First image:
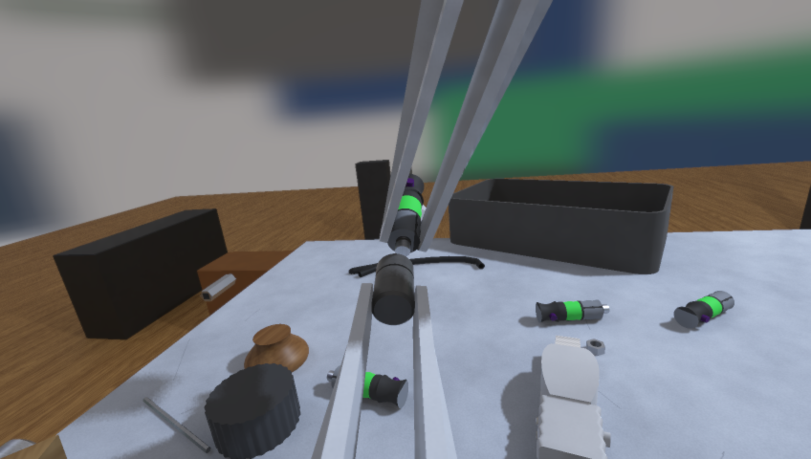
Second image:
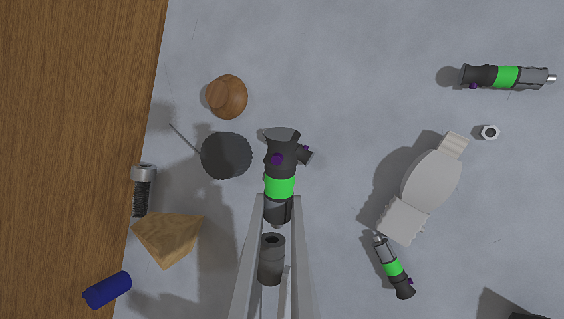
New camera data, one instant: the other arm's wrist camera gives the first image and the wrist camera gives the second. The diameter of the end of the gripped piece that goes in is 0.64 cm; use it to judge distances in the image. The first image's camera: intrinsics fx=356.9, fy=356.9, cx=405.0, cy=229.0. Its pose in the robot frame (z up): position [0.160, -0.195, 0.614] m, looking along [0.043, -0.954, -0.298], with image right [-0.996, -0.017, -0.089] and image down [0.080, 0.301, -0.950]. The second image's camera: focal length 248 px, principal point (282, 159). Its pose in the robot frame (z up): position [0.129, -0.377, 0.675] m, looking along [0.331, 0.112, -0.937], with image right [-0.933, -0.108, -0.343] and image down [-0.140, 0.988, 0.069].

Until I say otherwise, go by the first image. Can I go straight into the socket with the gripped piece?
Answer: No. Tilt the gripped piece's tail end 3.2° left and 13.1° away from the camera, pivoting on its tip. Shift the gripped piece 2.6 mm left and 2.1 mm away from the camera. Then push it straight in.
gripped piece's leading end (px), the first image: (402, 251)
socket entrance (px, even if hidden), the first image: (395, 269)
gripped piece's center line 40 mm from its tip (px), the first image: (408, 196)
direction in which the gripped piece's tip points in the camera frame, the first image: [-0.07, 0.63, -0.77]
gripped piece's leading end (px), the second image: (276, 224)
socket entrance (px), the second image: (272, 239)
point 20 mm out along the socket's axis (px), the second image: (273, 203)
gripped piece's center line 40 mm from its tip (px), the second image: (281, 152)
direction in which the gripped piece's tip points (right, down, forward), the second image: [-0.05, 0.88, 0.48]
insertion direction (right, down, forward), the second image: [-0.05, 0.96, 0.26]
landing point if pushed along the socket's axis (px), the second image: (275, 242)
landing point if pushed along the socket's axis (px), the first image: (402, 265)
